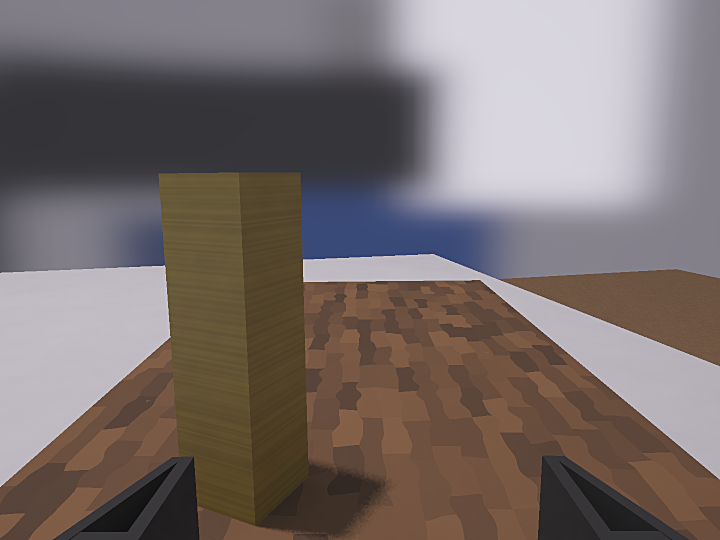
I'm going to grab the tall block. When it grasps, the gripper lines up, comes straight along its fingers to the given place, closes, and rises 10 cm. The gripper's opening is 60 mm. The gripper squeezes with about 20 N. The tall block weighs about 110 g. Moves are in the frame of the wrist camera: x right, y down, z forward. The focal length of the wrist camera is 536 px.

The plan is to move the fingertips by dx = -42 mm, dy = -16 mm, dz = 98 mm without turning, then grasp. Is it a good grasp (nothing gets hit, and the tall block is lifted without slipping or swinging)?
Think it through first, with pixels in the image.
Open fingertips: (161, 338) and (328, 337)
Their height above the table: 57 mm
Way in: clear.
The fingers overlap it by 25 mm from their tips.
Width at the pads: 40 mm
Once gripped, the pads press on it about 10° from head-on.
Weight: about 110 g
Center of mass: (240, 338)
The pads can hold that.
Answer: Yes.

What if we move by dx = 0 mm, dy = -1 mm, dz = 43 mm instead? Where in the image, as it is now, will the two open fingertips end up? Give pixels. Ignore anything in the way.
(248, 424) and (482, 423)

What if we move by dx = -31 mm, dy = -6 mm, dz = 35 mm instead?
(114, 415) and (363, 414)

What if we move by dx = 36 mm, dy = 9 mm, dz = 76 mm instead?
(384, 426) and (574, 425)

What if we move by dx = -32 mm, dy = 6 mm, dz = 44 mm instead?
(125, 450) and (358, 449)

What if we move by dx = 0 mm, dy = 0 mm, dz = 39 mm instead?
(244, 434) and (487, 433)

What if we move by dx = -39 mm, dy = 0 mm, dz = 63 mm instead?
(127, 409) and (332, 408)

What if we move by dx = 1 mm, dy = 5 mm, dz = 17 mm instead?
(228, 488) and (517, 488)
